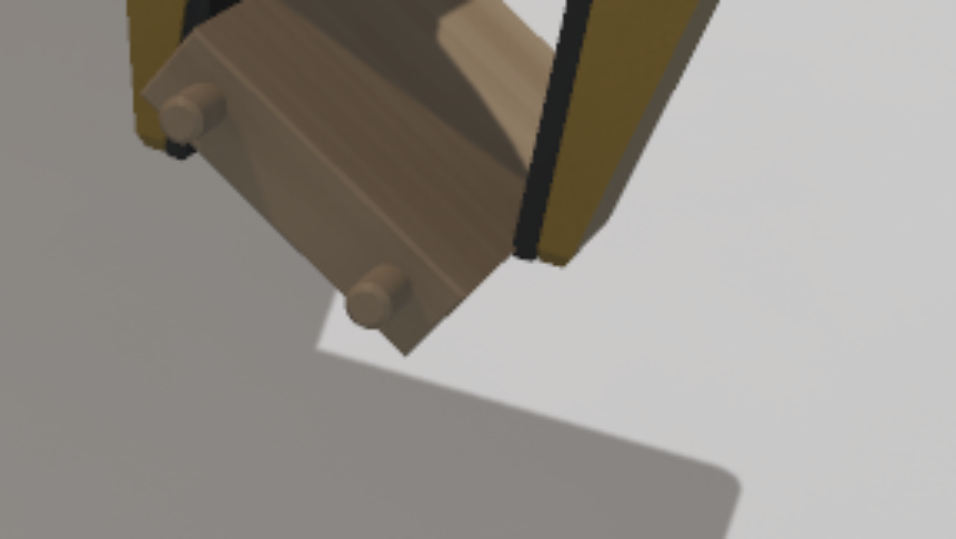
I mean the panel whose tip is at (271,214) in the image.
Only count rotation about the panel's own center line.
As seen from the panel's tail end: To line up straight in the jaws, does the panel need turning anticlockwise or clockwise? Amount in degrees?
clockwise, 31 deg
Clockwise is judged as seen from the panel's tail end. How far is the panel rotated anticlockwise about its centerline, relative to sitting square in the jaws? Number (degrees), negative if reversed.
31
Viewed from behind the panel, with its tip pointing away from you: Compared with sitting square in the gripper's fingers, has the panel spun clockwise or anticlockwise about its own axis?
anticlockwise
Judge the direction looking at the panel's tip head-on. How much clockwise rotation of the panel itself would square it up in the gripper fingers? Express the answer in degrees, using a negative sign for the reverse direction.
-31
